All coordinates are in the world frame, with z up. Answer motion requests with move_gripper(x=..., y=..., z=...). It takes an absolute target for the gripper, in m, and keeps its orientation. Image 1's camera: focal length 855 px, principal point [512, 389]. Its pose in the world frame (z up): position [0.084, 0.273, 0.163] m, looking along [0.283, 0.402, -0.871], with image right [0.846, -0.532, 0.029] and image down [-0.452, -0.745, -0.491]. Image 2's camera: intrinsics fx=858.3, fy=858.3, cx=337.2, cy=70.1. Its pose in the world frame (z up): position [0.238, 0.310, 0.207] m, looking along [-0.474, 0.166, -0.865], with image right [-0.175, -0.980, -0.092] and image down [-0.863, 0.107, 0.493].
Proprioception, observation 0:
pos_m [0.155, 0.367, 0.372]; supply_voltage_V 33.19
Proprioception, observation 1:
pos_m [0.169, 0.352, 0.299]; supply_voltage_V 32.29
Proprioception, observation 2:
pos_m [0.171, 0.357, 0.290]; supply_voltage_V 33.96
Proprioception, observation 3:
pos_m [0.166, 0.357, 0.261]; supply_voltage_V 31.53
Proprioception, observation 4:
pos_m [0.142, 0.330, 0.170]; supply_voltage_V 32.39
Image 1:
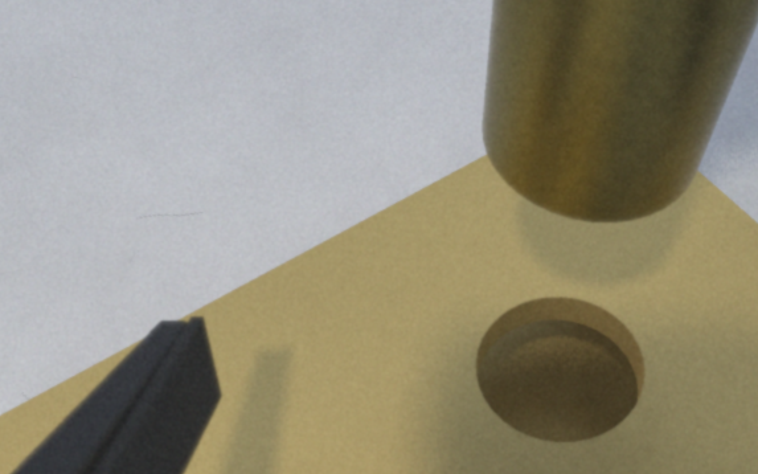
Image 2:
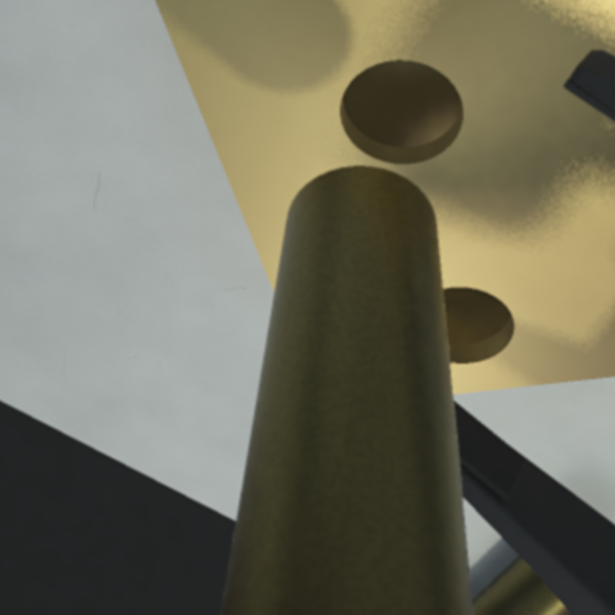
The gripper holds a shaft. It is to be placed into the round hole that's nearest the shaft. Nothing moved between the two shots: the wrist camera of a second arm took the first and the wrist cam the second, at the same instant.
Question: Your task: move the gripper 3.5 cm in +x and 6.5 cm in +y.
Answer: move_gripper(x=0.177, y=0.395, z=0.170)
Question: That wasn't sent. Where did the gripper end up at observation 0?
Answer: [0.155, 0.367, 0.372]
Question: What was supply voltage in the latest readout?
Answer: 32.39 V
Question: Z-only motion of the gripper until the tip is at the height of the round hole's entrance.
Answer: move_gripper(x=0.142, y=0.330, z=0.125)
